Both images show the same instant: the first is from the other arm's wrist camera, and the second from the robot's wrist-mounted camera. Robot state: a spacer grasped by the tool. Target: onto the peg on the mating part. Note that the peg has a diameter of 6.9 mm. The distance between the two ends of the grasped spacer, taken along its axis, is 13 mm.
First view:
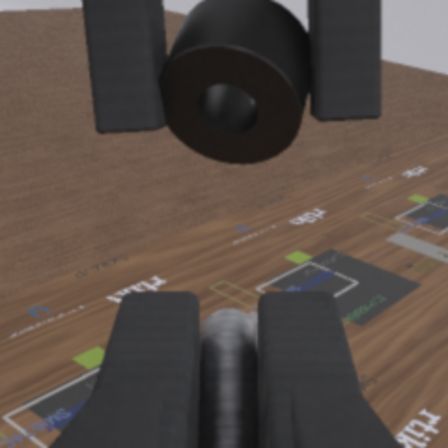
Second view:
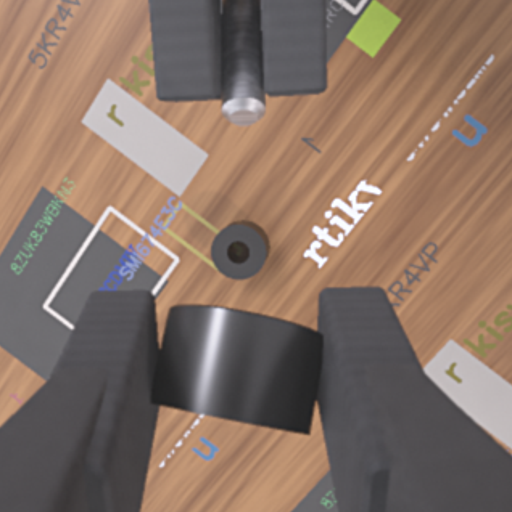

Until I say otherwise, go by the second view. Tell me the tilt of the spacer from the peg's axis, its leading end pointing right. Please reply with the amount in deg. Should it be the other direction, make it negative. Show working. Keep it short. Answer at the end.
Leading end at (247, 323)
10 mm back along its center line: (233, 396)
If it were straight, that would be at (248, 397)
The difference has a component of 15.2 px left
At about 7.58 px/mm, that's 15.2 / 7.58 = 2.0 mm
Its back end leans asin(2.0 / 10) = 12° that way, so its leading end points right
Answer: +12

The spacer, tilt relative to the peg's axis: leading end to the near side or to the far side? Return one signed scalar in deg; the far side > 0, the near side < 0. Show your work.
If it were straight, the spacer would be seen about 74° from end-on
It's seen about 82° from end-on
Its back end leans 82 - 74 = 8° to the far side, so its leading end points to the near side
Answer: -8

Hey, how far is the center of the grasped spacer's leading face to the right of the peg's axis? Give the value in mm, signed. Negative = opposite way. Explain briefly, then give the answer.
Leading end at (247, 323), peg at (243, 118)
Gap along the axis ≈ 33.4 mm
Pushed straight on, it lands at (245, 114)
Its miss has a component of 1.6 px right
Scale that way ≈ 6.48 px/mm
Offset = 1.6 / 6.48 = 0.2 mm
Answer: +0.2

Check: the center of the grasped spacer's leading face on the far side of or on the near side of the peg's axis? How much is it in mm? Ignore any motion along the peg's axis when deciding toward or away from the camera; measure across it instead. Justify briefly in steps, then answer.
The second view: leading end at (247, 323), peg at (243, 118)
The first view: leading end at (227, 110), peg at (229, 317)
Let g be the gap along the axis, d the offset away from the second view's camera, and s the offset to the right in the second view
s ≈ 0.2 mm
In the second view it looks 27.1 mm out along the axis: 0.83 g + 0.56 d = 27.1
In the first view it looks 30.1 mm out along the axis: 0.89 g - 0.46 d - 0.03 s = 30.1
Solving: g = 33.3 mm, d = -1.0 mm
Answer: 1.0 mm to the near side
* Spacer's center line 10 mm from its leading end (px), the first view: (241, 68)
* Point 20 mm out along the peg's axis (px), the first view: (229, 188)
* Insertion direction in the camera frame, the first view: [0.00, 0.88, -0.48]
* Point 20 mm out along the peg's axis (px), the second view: (244, 236)
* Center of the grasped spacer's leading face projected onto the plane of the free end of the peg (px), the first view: (226, 313)

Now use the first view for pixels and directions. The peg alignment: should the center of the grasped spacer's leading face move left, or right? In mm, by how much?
0.3 mm right
